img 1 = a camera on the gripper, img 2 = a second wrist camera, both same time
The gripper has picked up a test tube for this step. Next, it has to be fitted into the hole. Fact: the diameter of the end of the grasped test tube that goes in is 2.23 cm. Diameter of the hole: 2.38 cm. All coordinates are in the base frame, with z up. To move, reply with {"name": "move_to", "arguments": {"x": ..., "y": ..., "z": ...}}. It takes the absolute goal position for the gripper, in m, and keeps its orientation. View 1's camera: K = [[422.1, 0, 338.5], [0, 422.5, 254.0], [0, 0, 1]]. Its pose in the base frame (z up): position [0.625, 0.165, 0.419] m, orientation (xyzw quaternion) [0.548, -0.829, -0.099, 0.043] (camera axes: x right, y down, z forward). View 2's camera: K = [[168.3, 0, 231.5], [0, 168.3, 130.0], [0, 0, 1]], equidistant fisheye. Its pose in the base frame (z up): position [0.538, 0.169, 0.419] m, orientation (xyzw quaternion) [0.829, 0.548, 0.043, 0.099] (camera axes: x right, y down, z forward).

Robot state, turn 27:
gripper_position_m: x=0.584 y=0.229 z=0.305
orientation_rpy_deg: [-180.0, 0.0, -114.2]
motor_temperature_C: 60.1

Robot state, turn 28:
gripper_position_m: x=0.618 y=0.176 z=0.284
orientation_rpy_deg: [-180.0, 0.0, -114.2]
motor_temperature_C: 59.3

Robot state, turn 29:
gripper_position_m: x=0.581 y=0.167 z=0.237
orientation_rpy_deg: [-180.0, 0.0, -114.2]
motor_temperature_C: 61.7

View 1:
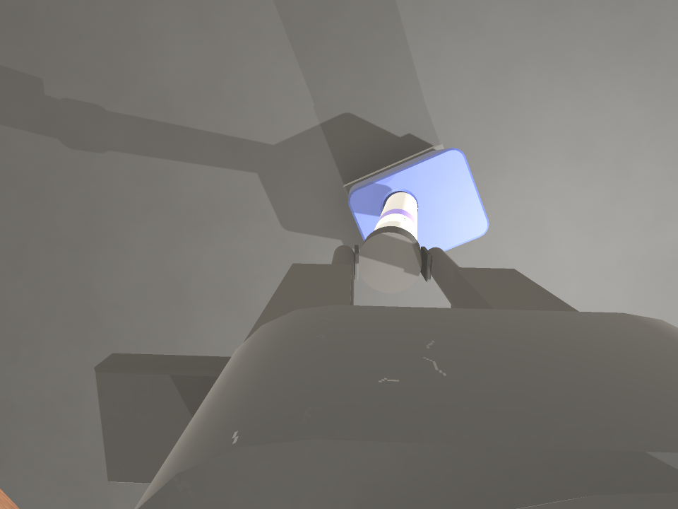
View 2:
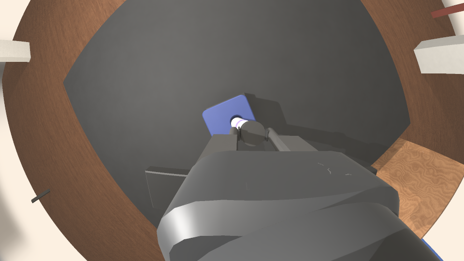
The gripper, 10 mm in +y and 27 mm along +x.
{"name": "move_to", "arguments": {"x": 0.608, "y": 0.177, "z": 0.237}}
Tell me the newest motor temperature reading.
61.7 C
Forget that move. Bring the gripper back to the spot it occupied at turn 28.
{"name": "move_to", "arguments": {"x": 0.618, "y": 0.176, "z": 0.284}}
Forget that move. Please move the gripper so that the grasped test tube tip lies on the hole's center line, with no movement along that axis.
{"name": "move_to", "arguments": {"x": 0.580, "y": 0.167, "z": 0.237}}
